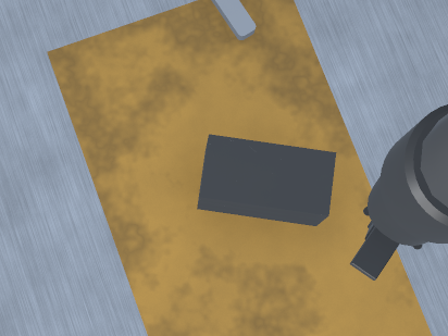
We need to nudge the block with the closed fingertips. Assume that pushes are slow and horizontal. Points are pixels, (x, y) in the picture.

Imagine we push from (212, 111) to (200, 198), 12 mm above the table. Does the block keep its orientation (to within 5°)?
No
